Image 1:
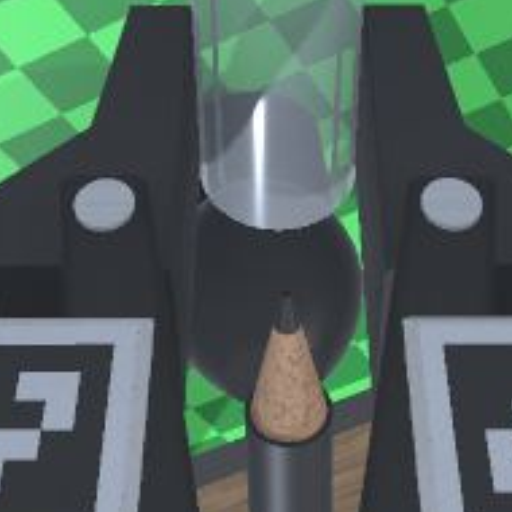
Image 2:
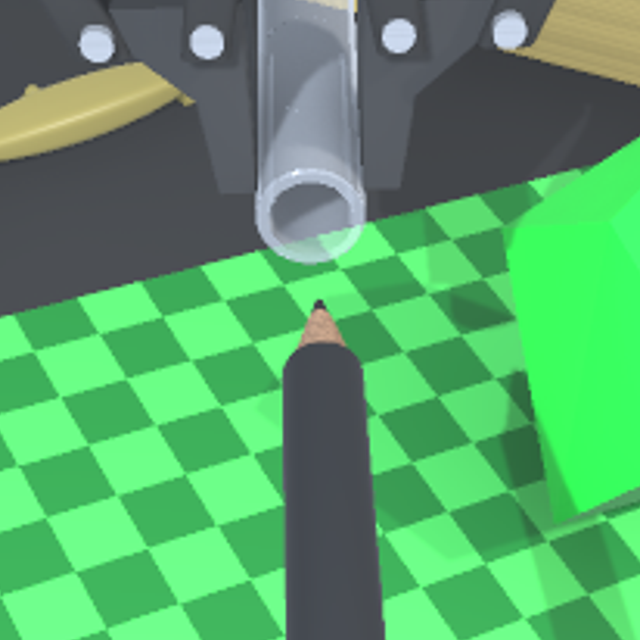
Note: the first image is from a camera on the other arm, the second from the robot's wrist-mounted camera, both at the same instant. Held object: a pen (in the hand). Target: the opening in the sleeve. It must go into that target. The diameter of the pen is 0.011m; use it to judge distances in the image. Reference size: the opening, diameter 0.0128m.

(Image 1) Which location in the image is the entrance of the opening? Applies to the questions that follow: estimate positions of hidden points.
(277, 168)

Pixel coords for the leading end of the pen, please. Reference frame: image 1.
(286, 294)

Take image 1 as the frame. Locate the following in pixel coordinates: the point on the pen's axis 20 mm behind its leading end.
(288, 413)

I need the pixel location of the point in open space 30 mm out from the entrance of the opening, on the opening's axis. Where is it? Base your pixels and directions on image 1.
(278, 331)

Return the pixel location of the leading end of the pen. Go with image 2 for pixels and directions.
(319, 302)

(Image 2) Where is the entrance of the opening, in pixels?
(310, 219)

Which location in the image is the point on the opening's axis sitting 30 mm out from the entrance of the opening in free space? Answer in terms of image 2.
(313, 355)

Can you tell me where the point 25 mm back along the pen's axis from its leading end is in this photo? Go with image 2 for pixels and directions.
(324, 402)

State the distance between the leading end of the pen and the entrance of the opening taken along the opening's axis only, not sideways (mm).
20

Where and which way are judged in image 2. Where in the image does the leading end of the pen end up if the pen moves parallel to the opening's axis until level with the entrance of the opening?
(316, 211)

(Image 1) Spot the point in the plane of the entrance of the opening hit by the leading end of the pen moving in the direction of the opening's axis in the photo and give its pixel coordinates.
(286, 178)

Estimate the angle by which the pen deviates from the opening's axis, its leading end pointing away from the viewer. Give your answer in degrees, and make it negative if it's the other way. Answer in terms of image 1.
+10

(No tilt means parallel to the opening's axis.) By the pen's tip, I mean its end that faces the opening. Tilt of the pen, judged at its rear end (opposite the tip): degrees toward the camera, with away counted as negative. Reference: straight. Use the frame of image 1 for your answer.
10°

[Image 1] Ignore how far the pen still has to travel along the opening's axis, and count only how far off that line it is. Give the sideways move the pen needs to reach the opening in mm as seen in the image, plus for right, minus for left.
-1 mm

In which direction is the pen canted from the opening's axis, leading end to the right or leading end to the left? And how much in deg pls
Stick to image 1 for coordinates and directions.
1° left

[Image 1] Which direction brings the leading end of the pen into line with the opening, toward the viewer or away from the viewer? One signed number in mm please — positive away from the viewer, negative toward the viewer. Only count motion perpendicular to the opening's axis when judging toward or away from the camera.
+1

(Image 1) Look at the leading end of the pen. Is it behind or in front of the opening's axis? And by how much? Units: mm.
1 mm in front

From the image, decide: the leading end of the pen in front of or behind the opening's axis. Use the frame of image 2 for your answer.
in front

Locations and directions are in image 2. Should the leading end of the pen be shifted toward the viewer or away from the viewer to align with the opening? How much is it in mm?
1 mm away
